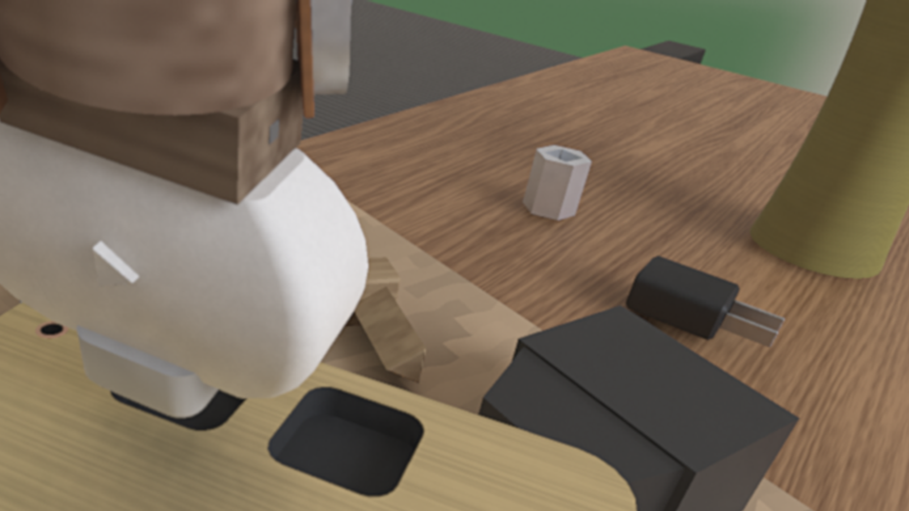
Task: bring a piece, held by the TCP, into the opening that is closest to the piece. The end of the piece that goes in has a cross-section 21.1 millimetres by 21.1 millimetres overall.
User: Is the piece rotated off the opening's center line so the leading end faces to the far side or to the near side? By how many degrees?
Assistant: far side, 9°
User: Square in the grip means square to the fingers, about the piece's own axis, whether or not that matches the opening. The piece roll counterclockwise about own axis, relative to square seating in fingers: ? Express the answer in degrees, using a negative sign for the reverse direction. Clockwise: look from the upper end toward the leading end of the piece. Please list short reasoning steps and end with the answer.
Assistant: Across its leading end, its midline runs from (117, 338) to (223, 382)
Square in the fingers, that would run from (105, 358) to (231, 361)
So it's rolled about 28° clockwise
=> -28
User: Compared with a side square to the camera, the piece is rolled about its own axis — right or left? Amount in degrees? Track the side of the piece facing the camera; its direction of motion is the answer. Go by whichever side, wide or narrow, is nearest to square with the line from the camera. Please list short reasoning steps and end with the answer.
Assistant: Across its leading end, its midline runs from (117, 338) to (223, 382)
Square to the camera, that would run from (105, 364) to (231, 355)
So it's rolled about 35° left
=> left, 35°
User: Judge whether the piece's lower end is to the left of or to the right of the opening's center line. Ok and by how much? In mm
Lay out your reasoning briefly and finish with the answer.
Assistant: Leading end at (169, 360), opening at (190, 379)
Gap along the axis ≈ 8.6 mm
Pushed straight in, it lands at (171, 400)
Its miss has a component of 20.1 px left
Scale that way ≈ 5.9 px/mm
Offset = 20.1 / 5.9 = 3.4 mm
=> left, 3.4 mm
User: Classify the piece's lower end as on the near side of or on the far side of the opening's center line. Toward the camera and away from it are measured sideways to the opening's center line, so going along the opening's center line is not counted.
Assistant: near side
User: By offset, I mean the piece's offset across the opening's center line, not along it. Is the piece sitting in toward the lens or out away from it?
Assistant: in
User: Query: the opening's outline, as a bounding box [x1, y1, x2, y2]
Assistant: [98, 331, 275, 438]
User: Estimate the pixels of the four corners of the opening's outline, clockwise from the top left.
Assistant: (98, 394), (172, 331), (275, 366), (212, 438)
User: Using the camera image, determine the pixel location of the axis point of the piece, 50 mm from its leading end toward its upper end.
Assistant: (148, 56)
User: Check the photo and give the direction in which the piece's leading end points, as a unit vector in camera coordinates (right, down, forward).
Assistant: [-0.11, 0.71, 0.70]
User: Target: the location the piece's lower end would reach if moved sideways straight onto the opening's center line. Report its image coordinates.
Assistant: (189, 340)
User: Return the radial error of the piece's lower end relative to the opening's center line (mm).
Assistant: 6.4 mm
